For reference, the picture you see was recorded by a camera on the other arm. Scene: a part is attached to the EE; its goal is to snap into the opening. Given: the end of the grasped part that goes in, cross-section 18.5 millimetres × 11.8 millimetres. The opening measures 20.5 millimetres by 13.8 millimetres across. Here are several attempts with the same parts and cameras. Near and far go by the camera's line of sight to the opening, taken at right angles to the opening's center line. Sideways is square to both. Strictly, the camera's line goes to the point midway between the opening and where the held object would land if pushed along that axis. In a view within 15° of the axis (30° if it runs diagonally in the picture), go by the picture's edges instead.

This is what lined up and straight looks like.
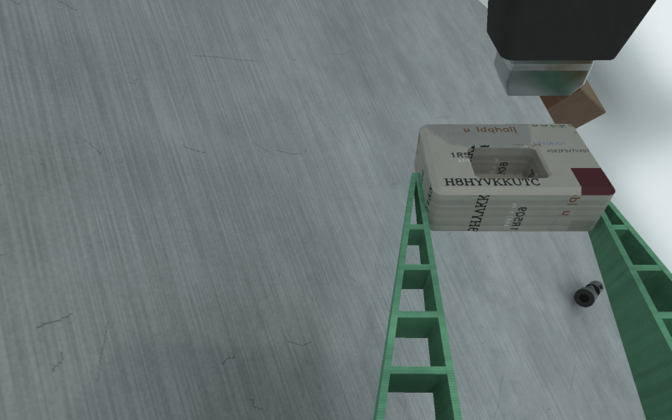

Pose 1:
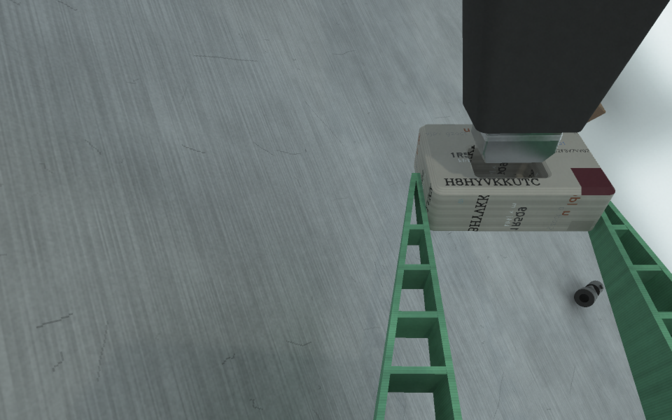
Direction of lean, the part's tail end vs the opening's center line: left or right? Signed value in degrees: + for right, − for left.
-2

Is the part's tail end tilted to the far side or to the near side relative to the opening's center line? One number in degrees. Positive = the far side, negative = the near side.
4
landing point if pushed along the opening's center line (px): (500, 176)
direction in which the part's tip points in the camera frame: [0.00, 0.76, 0.65]
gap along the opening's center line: 8.3 mm

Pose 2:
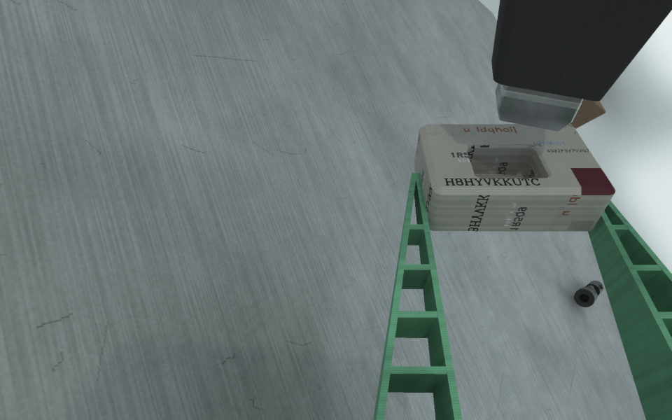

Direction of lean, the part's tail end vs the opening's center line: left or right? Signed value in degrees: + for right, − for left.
3

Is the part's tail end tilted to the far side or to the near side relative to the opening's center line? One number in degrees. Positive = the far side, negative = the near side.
7
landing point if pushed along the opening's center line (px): (512, 158)
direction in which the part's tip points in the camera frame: [-0.09, 0.76, 0.65]
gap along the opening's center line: 14.0 mm

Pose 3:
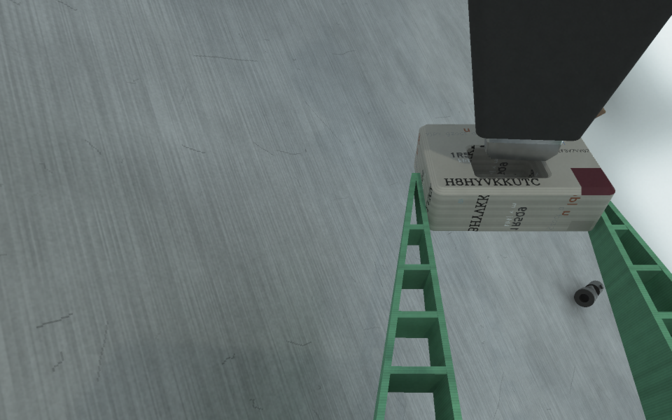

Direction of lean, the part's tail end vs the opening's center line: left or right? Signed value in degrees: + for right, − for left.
-3

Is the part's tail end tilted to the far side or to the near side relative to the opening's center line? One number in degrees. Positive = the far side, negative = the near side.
-8
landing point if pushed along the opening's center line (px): (512, 159)
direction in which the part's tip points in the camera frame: [0.12, 0.63, 0.77]
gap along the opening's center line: 4.3 mm

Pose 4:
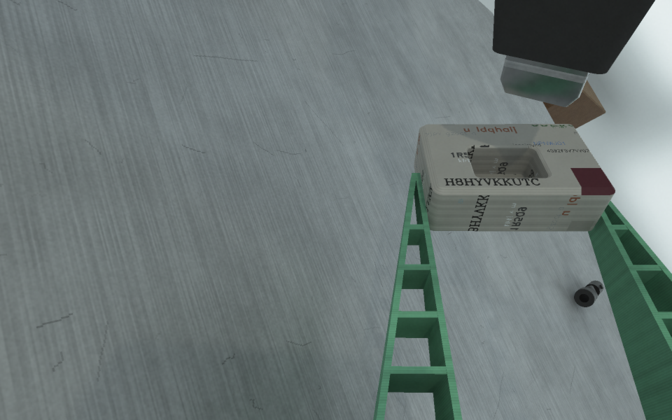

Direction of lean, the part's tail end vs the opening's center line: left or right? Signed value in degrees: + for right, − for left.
-1

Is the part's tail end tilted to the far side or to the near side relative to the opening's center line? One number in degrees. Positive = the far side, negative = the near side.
2
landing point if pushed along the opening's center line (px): (514, 158)
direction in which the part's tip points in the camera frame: [0.01, 0.73, 0.68]
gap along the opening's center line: 21.5 mm

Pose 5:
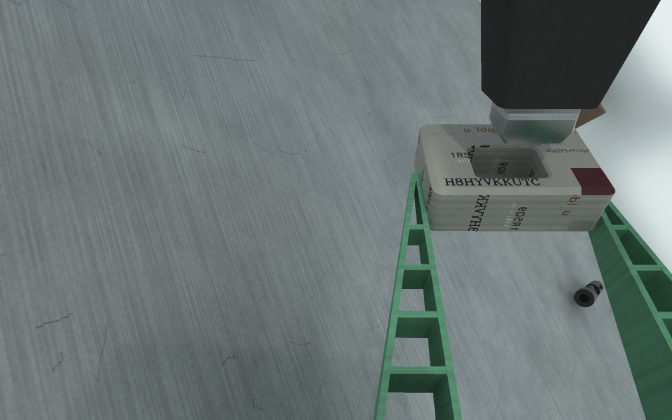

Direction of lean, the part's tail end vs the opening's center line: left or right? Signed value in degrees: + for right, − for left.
-5

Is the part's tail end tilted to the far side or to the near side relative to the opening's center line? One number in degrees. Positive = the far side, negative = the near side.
11
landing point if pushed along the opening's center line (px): (517, 161)
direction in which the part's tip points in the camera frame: [-0.01, 0.84, 0.54]
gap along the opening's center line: 8.6 mm

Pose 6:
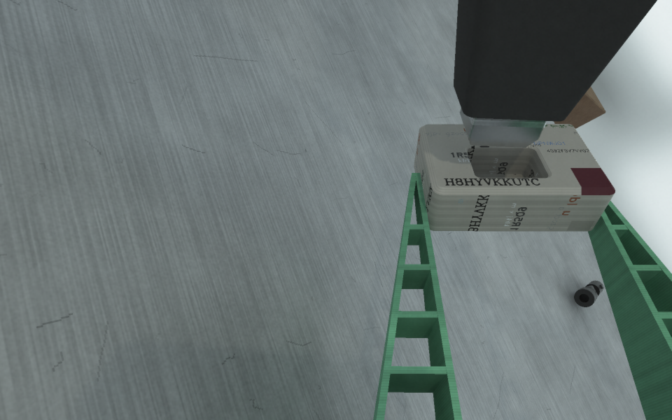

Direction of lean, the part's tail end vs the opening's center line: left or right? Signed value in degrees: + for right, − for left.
3
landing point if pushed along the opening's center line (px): (486, 163)
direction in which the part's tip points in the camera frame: [-0.04, 0.70, 0.71]
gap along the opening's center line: 9.5 mm

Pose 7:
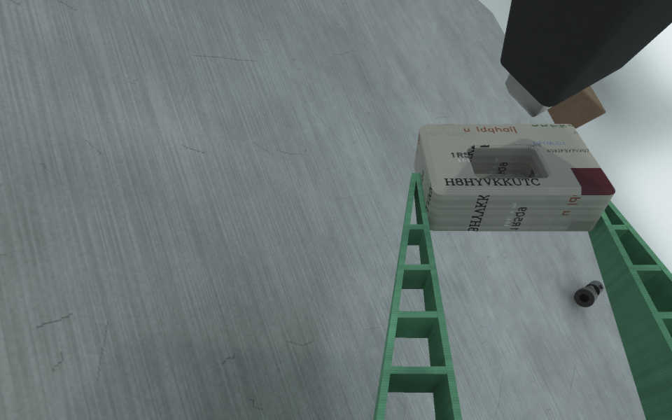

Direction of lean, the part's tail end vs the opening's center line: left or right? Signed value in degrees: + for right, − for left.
9

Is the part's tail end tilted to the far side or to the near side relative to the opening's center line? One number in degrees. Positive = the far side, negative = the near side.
-19
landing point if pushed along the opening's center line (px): (518, 157)
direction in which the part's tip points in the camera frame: [0.02, 0.41, 0.91]
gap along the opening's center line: 21.2 mm
